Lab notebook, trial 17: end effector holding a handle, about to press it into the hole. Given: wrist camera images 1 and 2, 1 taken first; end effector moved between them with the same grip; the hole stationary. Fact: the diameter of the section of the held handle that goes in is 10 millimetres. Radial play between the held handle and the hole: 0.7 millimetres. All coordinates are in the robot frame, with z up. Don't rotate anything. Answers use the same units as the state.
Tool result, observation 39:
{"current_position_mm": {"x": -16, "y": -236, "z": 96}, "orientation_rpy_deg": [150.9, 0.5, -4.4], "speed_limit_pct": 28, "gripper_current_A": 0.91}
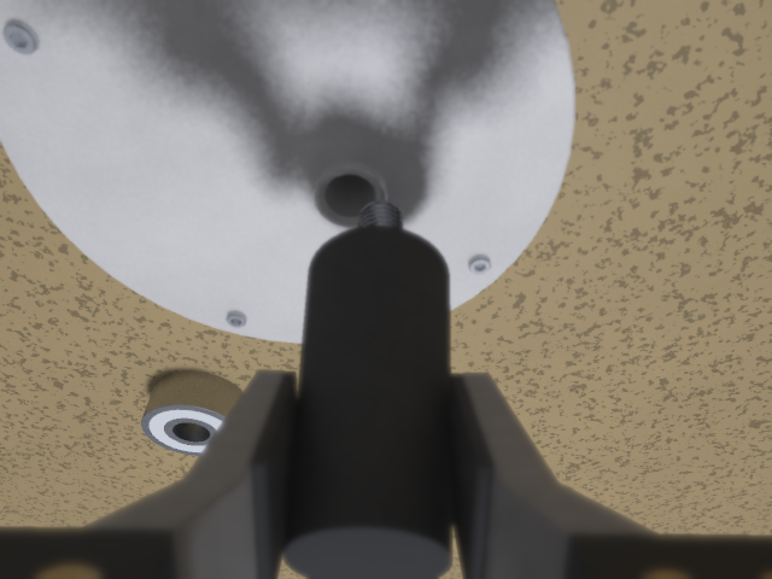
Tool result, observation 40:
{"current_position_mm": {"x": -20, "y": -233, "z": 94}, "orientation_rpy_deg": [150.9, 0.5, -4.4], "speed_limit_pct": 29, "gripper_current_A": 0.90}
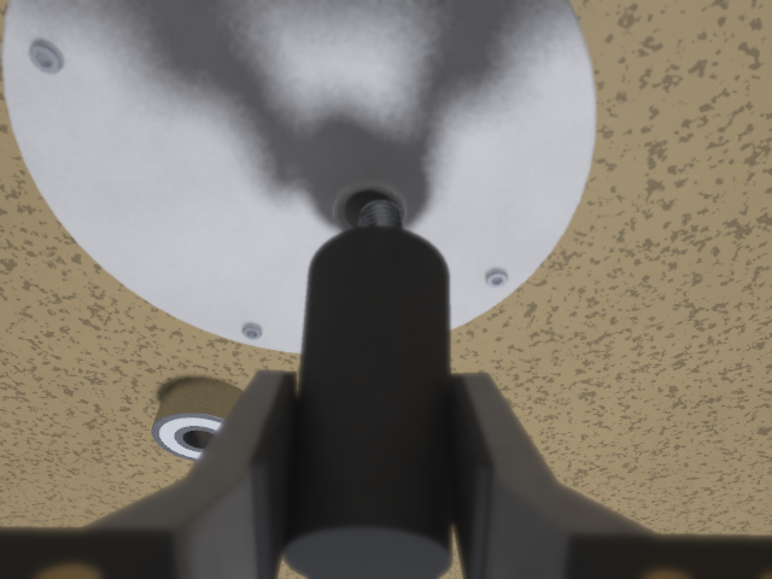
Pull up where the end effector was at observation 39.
{"x": -16, "y": -236, "z": 96}

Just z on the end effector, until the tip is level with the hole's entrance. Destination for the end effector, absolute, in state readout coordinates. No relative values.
{"x": -20, "y": -233, "z": 93}
